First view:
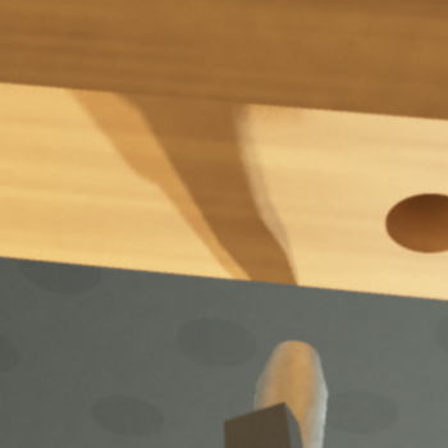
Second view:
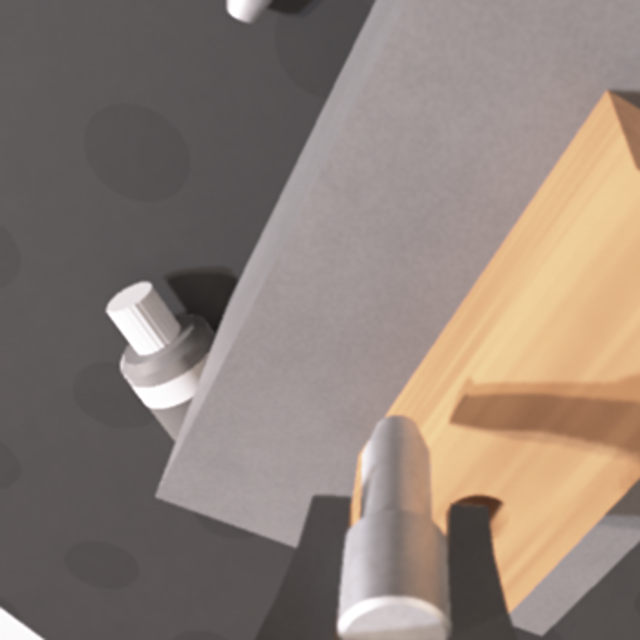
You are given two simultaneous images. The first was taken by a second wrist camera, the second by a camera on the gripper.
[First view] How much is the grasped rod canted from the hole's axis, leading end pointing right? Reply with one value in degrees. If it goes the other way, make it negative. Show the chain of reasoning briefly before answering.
Leading end at (296, 355)
10 mm back along its center line: (286, 427)
If it were straight, that would be at (291, 429)
The difference has a component of 4.4 px left
At about 8.88 px/mm, that's 4.4 / 8.88 = 0.5 mm
Its tail end leans asin(0.5 / 10) = 3° that way, so its leading end points right
Answer: 3
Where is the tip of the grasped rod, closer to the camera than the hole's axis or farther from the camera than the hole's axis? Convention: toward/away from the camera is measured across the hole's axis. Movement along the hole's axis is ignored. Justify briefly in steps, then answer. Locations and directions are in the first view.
The first view: leading end at (296, 355), hole at (430, 224)
The second view: leading end at (397, 431), hole at (478, 518)
Let g be the gap along the axis, d the offset away from the first view's camera, and s the offset to the right in the first view
s ≈ -15.1 mm
In the first view it looks 15.1 mm out along the axis: 0.74 g + 0.67 d + 0.06 s = 15.1
In the second view it looks -11.0 mm out along the axis: 0.73 g - 0.29 d + 0.62 s = -11.0
Solving: g = 5.0 mm, d = 18.3 mm
Answer: Farther
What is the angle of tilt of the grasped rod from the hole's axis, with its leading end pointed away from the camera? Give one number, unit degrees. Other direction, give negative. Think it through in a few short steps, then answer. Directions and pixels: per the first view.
Leading end at (296, 355)
10 mm back along its center line: (286, 427)
If it were straight, that would be at (291, 429)
The difference has a component of 1.6 px closer to the camera
At about 4.87 px/mm, that's 1.6 / 4.87 = 0.3 mm
Its tail end leans asin(0.3 / 10) = 2° that way, so its leading end points farther from the camera
Answer: 2
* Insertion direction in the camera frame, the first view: [0.12, -0.66, 0.74]
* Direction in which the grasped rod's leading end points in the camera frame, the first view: [0.17, -0.63, 0.75]
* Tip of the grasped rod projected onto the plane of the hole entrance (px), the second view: (399, 405)
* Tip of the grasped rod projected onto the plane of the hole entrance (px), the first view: (298, 320)
